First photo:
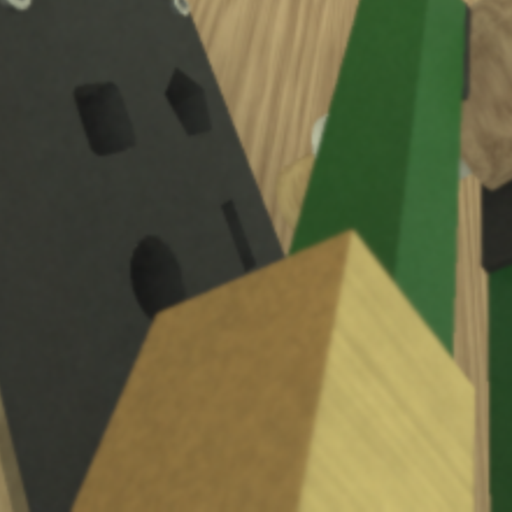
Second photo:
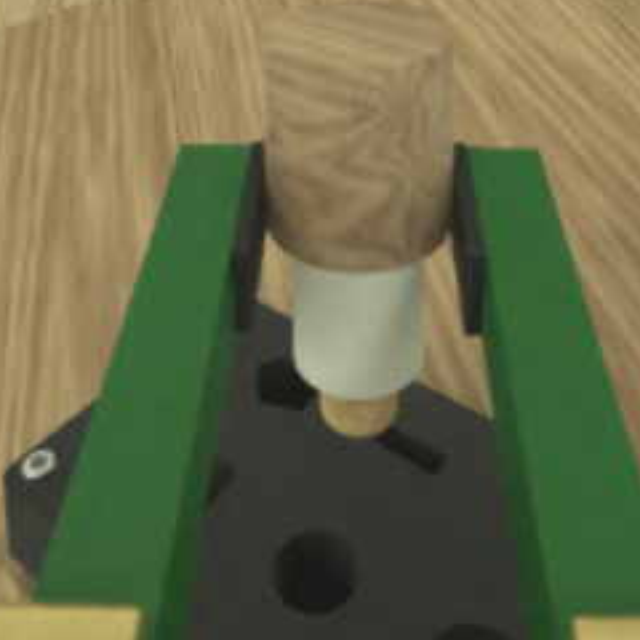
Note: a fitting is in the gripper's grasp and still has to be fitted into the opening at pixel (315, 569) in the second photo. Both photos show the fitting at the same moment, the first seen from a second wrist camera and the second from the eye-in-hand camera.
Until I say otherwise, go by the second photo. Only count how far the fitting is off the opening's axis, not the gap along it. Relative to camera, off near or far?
Far

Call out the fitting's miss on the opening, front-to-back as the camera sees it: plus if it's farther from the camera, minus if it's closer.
+9.4 mm

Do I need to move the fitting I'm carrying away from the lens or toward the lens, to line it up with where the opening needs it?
I need to move it toward the lens.

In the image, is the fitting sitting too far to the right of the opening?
Yes

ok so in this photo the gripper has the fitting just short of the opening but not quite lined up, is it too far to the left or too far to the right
too far to the right

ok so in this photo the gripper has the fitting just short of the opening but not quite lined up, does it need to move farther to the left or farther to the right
farther to the left
